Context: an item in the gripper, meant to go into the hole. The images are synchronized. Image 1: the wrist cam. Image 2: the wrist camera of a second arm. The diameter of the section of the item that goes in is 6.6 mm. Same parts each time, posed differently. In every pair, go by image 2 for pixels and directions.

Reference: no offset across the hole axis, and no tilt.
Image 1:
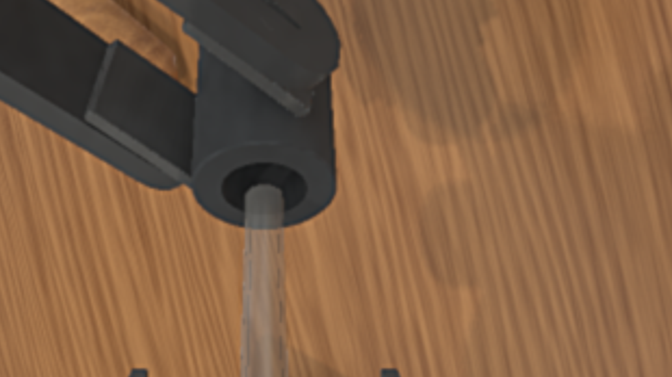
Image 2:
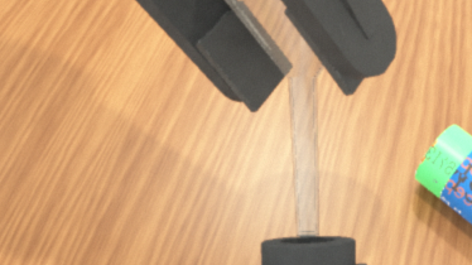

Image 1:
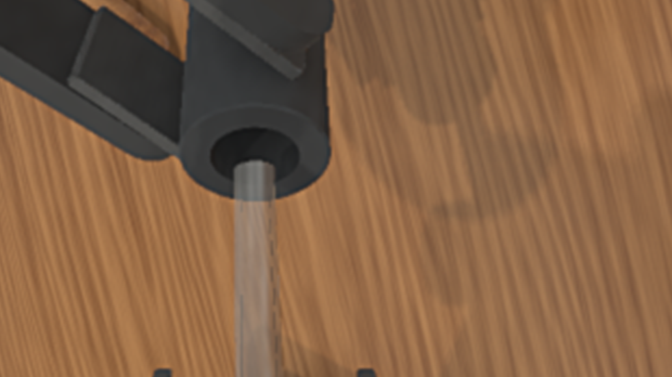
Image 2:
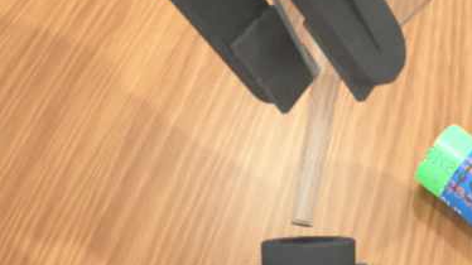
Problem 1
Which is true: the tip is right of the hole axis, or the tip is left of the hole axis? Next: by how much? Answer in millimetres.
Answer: 1.4 mm left
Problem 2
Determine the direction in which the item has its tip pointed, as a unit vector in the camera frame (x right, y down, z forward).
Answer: [-0.18, 0.98, -0.13]
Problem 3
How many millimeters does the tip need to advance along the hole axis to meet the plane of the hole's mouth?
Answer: 3.7 mm

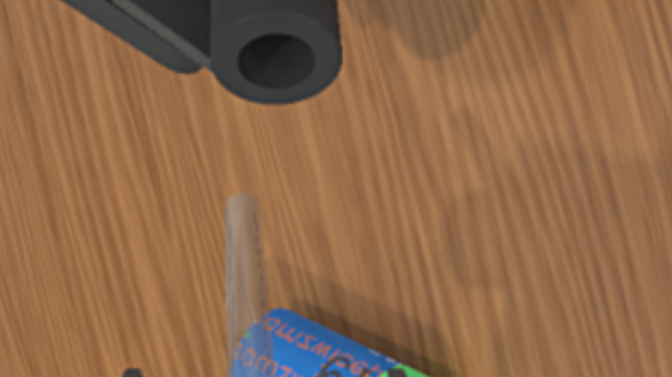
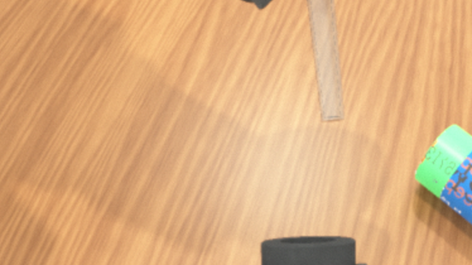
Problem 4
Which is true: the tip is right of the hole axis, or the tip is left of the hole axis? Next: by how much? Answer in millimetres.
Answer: 6.5 mm right
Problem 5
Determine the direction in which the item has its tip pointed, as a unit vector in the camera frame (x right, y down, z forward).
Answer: [0.09, 0.99, 0.08]
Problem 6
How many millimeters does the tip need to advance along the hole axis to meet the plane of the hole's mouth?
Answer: 26.8 mm

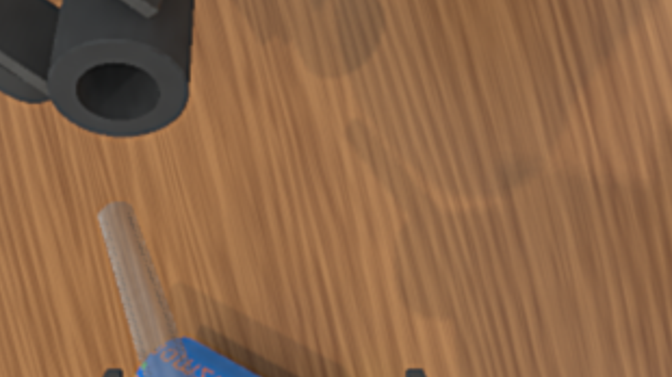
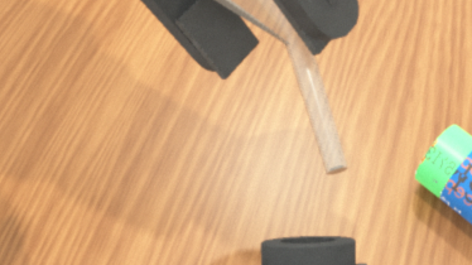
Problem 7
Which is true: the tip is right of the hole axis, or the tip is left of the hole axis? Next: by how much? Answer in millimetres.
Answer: 7.3 mm right
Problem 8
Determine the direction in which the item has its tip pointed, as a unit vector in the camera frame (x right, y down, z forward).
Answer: [0.26, 0.95, -0.15]
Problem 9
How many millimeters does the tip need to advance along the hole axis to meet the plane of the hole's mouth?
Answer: 15.5 mm

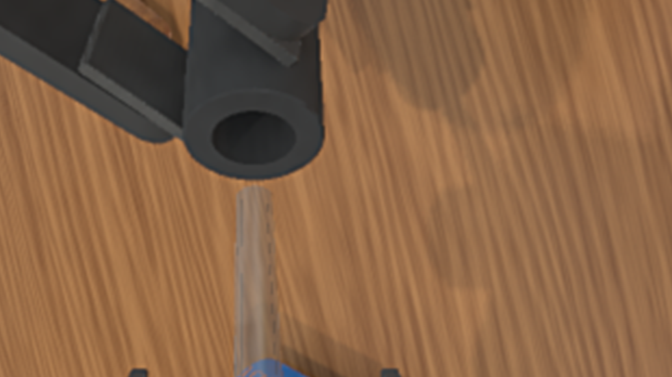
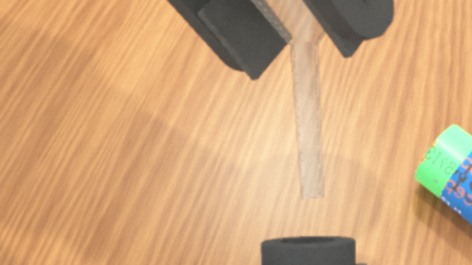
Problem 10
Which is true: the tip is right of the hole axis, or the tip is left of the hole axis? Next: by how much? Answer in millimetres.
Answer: 1.3 mm right
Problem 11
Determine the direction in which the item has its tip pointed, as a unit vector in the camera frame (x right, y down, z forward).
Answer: [0.05, 1.00, 0.06]
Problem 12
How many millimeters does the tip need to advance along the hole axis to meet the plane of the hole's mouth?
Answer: 9.6 mm

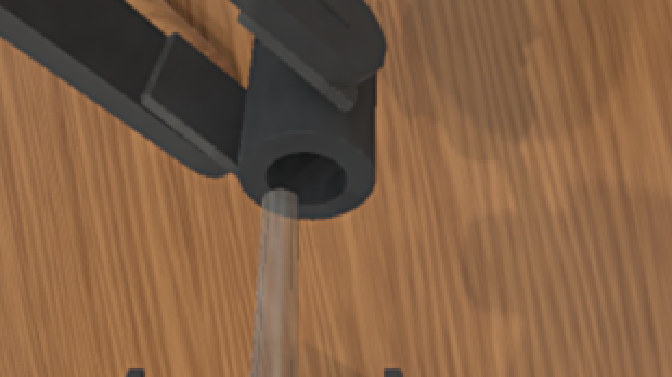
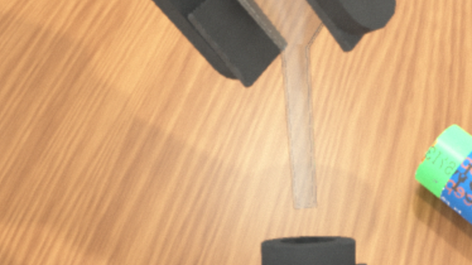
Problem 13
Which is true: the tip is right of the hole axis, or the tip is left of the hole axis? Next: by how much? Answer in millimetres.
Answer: 0.4 mm left
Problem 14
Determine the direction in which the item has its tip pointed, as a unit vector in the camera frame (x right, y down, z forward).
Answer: [0.06, 1.00, 0.05]
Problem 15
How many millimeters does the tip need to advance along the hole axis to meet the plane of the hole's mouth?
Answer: 7.6 mm
